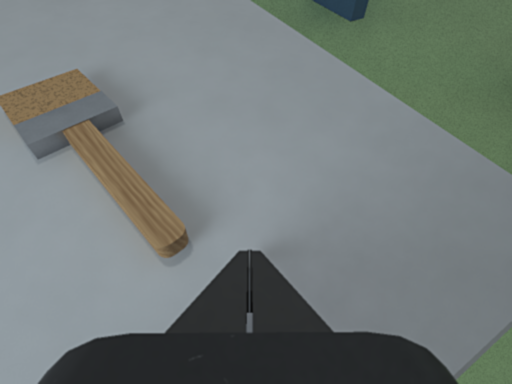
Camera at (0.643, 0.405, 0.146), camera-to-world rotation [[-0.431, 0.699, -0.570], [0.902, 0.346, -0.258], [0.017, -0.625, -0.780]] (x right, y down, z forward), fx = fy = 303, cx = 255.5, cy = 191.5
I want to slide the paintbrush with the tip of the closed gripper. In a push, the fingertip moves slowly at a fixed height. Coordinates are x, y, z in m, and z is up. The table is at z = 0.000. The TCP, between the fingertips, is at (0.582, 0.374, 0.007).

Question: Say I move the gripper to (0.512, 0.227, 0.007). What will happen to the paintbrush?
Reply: It slides, and turns counterclockwise by about 10° (seen from above).
